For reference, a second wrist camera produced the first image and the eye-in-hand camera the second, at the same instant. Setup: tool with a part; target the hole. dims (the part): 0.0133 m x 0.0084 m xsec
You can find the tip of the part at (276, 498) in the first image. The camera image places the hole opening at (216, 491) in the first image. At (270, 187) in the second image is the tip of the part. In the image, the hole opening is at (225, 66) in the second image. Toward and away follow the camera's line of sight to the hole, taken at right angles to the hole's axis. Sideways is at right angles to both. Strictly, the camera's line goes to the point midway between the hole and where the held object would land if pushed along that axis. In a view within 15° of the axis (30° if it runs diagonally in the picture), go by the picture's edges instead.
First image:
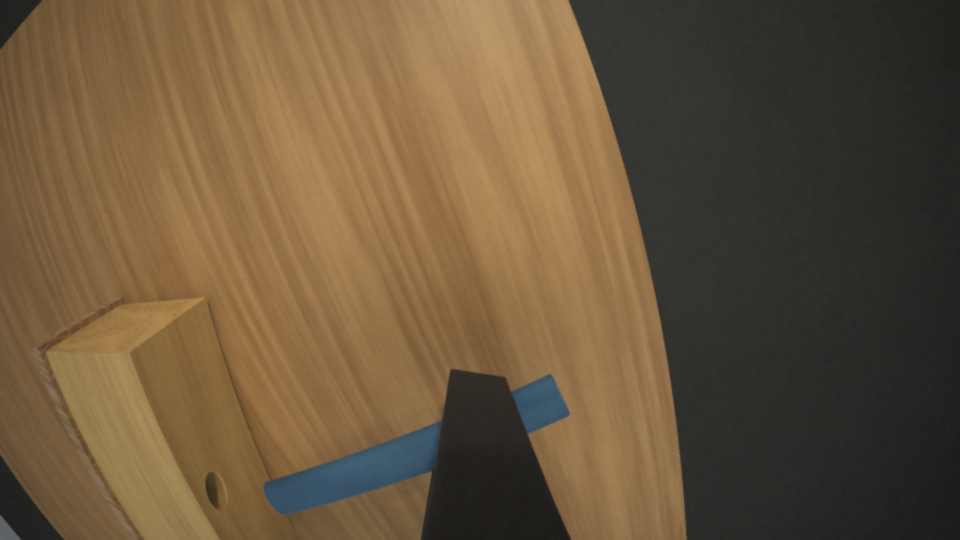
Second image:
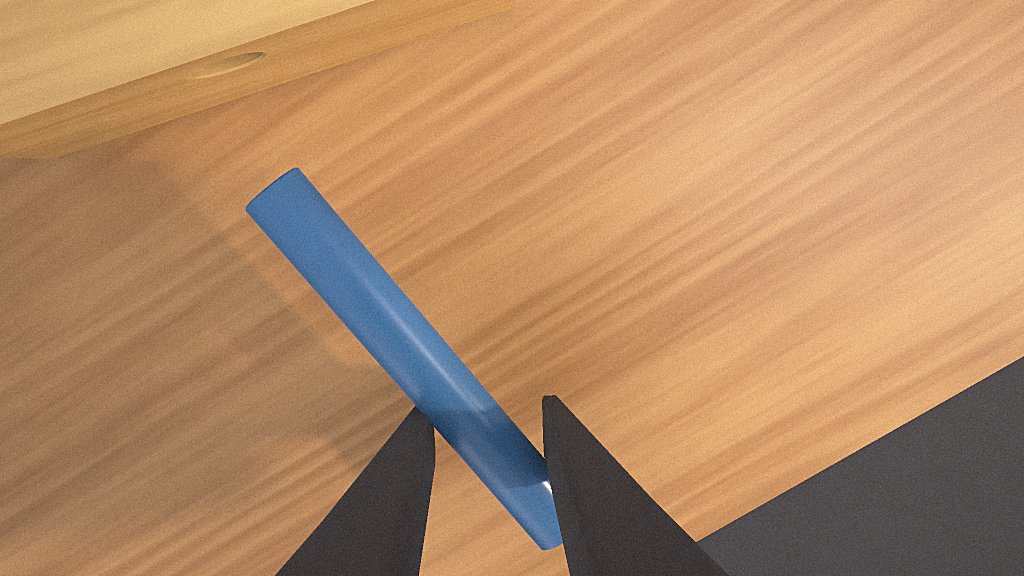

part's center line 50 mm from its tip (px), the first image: (411, 455)
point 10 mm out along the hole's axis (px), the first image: (241, 493)
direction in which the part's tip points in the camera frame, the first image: [-0.90, 0.43, 0.09]
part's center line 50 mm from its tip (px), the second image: (436, 380)
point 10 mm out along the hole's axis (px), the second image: (245, 118)
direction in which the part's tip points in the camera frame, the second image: [-0.62, -0.77, -0.17]
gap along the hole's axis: 23.8 mm
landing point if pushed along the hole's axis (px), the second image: (224, 65)
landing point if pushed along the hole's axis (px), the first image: (215, 492)
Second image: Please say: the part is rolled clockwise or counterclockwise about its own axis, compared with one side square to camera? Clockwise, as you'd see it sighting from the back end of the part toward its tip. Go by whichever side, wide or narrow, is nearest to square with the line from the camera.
counterclockwise
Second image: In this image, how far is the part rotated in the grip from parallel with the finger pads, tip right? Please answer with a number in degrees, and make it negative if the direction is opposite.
-36.4
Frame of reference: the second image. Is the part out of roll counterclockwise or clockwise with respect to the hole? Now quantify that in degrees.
clockwise, 1.5 deg
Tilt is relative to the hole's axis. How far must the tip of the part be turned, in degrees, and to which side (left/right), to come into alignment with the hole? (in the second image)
20.2 degrees, right
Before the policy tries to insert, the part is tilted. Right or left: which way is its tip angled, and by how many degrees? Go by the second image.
Left, 20.2 degrees
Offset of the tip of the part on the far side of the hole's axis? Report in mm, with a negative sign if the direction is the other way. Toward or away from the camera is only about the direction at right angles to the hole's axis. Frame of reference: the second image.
-0.9
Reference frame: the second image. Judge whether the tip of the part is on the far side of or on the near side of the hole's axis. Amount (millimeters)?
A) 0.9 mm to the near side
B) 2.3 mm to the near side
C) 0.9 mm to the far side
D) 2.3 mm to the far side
A
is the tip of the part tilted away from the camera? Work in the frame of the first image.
yes
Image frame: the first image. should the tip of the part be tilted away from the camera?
no
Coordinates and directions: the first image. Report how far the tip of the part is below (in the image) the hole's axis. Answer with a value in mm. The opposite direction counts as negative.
0.5
